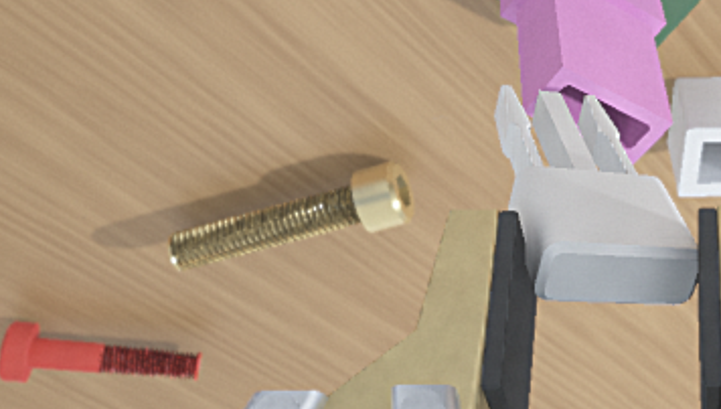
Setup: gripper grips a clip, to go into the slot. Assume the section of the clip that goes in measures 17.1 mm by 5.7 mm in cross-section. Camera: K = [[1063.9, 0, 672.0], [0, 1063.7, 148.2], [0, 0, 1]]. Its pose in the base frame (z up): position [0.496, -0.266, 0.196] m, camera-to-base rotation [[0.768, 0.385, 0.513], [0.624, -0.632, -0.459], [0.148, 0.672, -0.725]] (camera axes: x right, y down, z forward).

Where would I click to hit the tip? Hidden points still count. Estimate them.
(545, 106)
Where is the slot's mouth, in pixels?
(599, 118)
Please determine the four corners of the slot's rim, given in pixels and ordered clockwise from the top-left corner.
(566, 83), (653, 127), (630, 150), (544, 108)
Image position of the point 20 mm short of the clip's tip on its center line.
(574, 170)
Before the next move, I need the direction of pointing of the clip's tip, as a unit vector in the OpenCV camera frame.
[-0.30, -0.49, 0.82]
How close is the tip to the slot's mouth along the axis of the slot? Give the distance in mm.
3.0 mm
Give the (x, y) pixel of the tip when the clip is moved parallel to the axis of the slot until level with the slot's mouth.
(544, 94)
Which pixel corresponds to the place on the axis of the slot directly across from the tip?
(601, 130)
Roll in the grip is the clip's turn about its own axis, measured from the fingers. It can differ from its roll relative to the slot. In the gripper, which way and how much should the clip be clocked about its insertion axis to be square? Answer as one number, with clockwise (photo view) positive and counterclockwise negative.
-17°
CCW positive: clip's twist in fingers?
-17°
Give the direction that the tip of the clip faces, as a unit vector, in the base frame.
[0.00, -0.26, -0.97]
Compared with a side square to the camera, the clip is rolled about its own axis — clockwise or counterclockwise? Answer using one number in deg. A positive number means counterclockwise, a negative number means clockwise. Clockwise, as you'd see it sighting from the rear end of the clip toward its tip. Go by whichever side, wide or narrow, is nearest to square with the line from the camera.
-34
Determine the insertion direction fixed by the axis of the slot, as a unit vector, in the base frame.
[0.00, 0.00, -1.00]
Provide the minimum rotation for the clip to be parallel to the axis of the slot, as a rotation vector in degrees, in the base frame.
[15, 0, 0]
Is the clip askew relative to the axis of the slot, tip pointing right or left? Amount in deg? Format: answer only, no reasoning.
10° left
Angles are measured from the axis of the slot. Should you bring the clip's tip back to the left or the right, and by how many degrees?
The right, 10°
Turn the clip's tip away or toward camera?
toward
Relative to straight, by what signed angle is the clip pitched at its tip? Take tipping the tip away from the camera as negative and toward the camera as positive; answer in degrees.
-11°
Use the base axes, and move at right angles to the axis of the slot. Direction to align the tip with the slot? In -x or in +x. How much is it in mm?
10.6 mm +x
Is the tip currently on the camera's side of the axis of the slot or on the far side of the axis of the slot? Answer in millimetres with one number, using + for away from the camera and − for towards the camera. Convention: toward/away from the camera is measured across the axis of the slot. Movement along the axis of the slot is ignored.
-6.4
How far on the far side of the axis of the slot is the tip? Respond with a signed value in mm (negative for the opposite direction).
-6.4
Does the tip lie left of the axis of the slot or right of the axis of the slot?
left
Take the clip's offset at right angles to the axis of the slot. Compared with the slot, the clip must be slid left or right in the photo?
Right
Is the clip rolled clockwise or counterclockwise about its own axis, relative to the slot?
counterclockwise
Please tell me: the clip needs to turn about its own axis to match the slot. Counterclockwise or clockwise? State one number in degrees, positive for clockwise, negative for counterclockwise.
+20
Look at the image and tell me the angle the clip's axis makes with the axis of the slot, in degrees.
15
